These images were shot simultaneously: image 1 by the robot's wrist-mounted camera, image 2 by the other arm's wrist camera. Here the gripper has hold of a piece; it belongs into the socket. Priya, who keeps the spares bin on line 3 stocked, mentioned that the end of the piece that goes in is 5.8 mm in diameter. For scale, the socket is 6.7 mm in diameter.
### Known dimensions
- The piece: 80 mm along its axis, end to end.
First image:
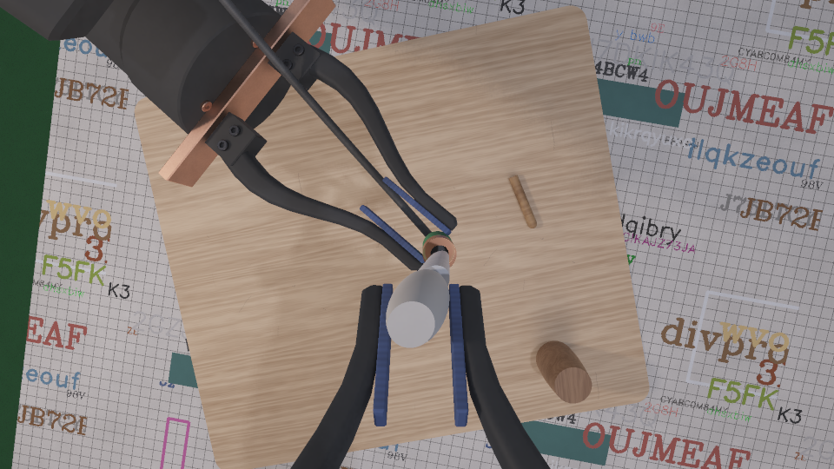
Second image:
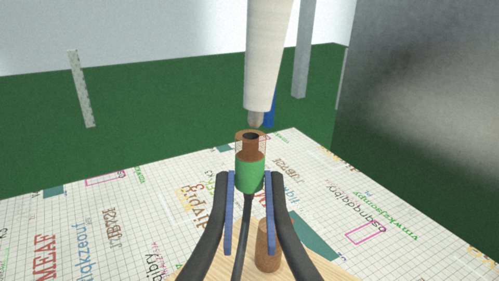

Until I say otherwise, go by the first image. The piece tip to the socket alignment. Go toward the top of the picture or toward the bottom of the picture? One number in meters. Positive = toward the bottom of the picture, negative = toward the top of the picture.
-0.001

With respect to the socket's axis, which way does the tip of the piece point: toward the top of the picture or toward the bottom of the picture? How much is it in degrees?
1° up
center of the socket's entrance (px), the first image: [439, 254]
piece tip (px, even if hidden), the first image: [438, 259]
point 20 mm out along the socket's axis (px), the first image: [441, 263]
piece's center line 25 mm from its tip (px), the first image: [432, 272]
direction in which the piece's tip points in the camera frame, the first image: [0.11, -0.12, 0.99]
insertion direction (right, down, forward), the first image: [0.01, -0.11, 0.99]
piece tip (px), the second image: [254, 125]
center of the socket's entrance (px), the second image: [250, 135]
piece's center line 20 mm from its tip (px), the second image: [260, 75]
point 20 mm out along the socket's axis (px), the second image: [252, 85]
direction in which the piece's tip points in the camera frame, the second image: [-0.10, 0.86, 0.50]
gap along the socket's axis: 0.004 m
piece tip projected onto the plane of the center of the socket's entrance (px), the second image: [254, 135]
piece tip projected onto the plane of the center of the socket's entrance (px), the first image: [437, 257]

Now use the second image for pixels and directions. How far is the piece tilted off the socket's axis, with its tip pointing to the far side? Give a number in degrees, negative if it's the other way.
4

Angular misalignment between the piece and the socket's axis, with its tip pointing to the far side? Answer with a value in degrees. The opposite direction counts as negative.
4
